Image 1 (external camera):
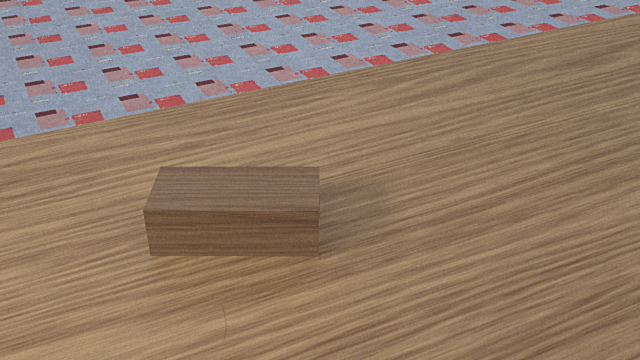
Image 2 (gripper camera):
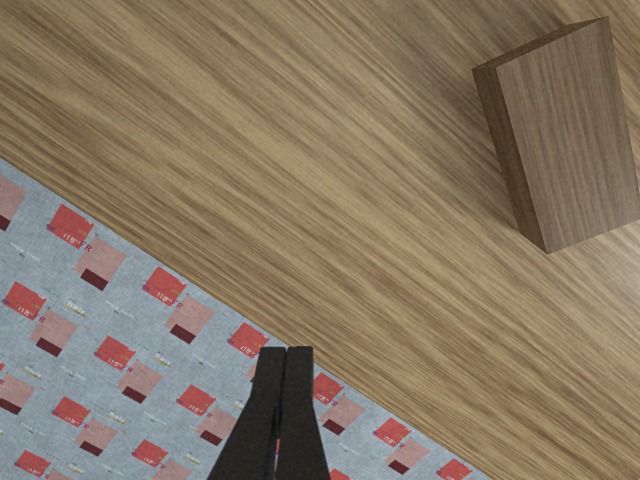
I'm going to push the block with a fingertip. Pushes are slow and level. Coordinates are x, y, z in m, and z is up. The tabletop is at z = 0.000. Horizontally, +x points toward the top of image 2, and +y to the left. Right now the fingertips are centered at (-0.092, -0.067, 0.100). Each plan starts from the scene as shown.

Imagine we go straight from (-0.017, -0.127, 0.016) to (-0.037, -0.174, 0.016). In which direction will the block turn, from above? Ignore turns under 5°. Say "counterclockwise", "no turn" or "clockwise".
clockwise

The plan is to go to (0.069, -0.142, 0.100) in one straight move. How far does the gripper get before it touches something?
All the way

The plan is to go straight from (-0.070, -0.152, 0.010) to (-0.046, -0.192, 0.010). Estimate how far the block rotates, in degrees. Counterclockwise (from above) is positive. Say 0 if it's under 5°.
33

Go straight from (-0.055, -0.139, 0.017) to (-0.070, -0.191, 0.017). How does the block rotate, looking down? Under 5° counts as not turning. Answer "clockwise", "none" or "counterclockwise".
counterclockwise

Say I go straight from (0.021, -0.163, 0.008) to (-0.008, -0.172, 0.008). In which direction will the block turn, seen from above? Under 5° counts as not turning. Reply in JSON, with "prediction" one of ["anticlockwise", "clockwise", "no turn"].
{"prediction": "no turn"}

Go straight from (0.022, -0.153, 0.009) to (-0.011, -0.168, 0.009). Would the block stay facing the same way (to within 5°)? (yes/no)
yes

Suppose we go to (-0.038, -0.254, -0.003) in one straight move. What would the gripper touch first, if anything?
The block

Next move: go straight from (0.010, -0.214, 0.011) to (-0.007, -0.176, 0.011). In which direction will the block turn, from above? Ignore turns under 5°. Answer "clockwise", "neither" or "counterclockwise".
counterclockwise

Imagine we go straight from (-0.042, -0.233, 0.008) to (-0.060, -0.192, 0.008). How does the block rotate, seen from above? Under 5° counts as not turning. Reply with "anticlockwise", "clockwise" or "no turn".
clockwise

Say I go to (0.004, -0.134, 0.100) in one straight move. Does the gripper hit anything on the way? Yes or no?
No

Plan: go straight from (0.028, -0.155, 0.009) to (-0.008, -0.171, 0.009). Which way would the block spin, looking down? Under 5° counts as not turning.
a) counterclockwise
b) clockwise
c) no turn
c
